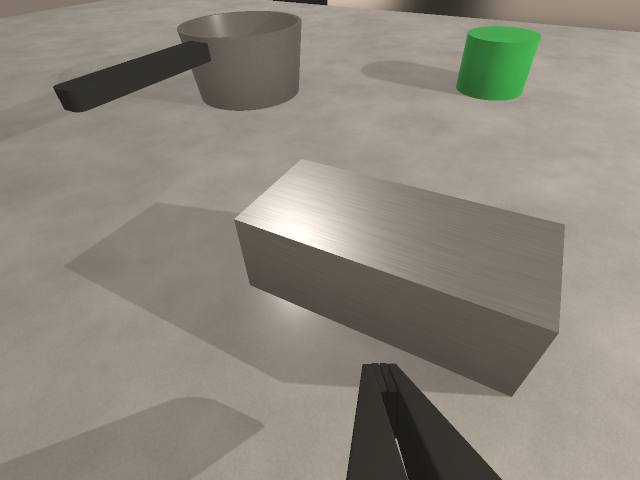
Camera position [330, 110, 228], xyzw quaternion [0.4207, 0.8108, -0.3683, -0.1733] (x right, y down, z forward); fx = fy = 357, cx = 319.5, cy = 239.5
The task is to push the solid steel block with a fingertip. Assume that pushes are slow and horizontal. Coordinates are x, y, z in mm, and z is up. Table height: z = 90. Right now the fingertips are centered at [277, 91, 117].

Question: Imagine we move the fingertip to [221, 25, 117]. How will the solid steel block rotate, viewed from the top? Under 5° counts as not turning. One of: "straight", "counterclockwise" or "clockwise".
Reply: clockwise

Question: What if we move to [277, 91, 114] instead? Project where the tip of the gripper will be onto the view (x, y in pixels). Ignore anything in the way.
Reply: [378, 387]

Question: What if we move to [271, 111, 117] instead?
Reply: [447, 403]

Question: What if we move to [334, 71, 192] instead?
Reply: [28, 364]

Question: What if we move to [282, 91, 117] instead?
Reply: [371, 395]

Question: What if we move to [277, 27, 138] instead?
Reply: [226, 256]

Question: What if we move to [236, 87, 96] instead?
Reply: [412, 326]
